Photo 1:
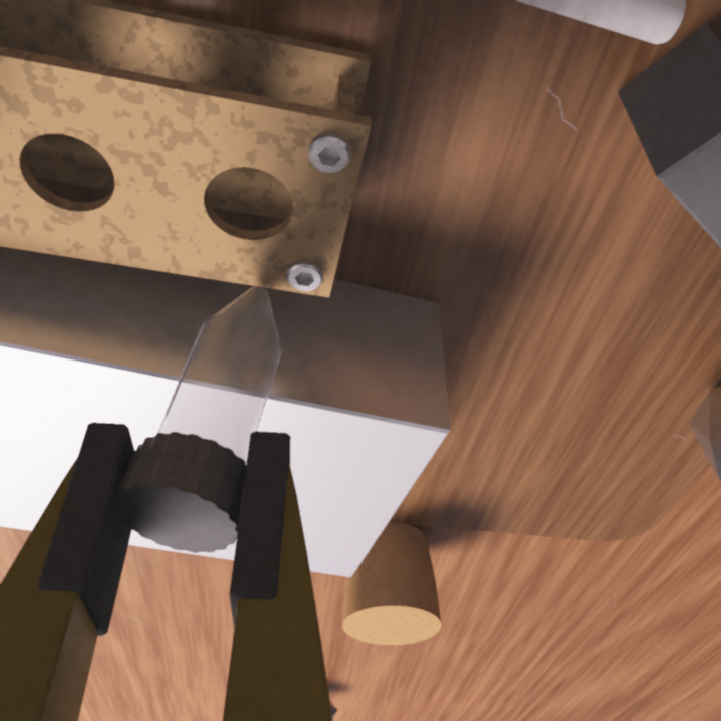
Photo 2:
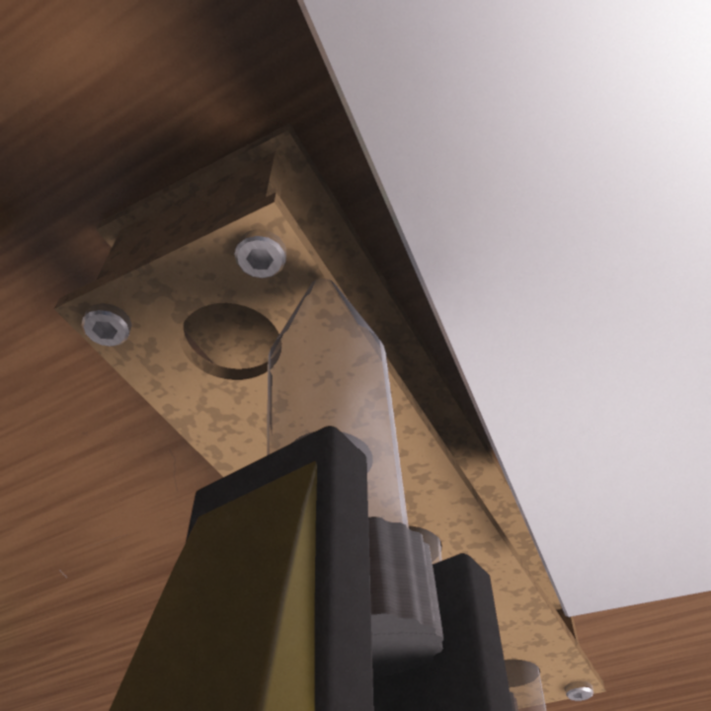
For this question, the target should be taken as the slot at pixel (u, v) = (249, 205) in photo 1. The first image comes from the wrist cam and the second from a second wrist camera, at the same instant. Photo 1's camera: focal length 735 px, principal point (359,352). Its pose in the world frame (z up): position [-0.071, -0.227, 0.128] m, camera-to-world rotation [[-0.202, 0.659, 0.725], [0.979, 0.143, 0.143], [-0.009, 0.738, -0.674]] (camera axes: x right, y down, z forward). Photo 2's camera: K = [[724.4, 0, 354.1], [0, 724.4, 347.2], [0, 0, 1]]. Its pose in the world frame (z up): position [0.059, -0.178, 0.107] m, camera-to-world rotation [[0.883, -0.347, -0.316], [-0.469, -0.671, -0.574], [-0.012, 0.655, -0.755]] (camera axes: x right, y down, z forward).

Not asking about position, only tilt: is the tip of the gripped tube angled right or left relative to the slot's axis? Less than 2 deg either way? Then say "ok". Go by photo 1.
right
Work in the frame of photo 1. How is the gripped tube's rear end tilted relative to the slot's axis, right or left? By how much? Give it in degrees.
left, 8 deg
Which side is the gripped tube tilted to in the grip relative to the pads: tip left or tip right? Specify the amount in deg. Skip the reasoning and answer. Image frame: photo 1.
right, 8 deg
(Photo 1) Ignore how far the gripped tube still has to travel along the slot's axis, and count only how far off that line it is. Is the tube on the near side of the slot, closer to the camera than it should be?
No
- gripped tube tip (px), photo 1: (259,293)
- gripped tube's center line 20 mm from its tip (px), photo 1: (230,371)
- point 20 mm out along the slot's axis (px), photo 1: (234,283)
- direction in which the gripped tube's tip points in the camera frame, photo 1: [0.15, -0.72, 0.68]
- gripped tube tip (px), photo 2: (322,288)
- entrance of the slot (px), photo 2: (231,343)
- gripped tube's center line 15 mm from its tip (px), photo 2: (327,371)
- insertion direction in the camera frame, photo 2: [0.01, -0.66, 0.76]
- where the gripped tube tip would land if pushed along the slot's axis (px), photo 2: (323,278)
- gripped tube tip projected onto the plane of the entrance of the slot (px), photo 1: (260,285)
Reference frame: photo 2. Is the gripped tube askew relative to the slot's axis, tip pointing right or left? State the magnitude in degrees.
left, 6 deg
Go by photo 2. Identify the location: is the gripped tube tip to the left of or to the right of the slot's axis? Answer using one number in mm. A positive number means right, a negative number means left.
12
